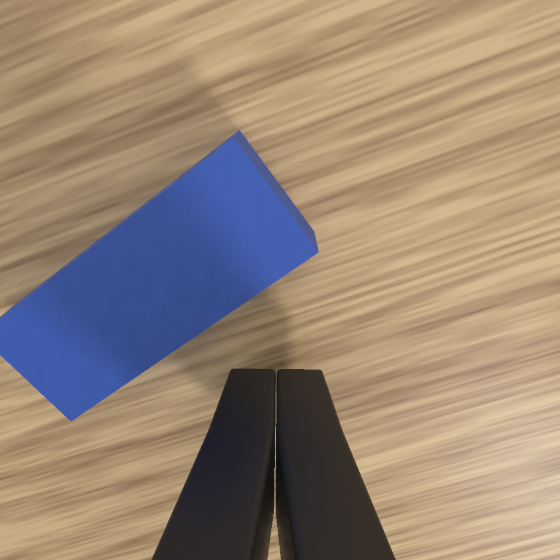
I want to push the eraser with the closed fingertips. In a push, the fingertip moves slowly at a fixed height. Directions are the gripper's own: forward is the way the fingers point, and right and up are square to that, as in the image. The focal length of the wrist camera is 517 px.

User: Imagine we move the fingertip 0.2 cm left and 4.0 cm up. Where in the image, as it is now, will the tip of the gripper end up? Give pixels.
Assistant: [265, 217]

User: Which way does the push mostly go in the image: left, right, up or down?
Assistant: up

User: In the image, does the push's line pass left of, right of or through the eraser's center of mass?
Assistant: Right of it

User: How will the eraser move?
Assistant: It slides, and turns counterclockwise by about 30° (seen from above).

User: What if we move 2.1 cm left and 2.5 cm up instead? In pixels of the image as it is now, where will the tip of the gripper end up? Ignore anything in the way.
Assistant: [163, 294]

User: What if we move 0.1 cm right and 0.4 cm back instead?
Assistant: [283, 419]

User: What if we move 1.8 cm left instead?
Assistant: [187, 408]
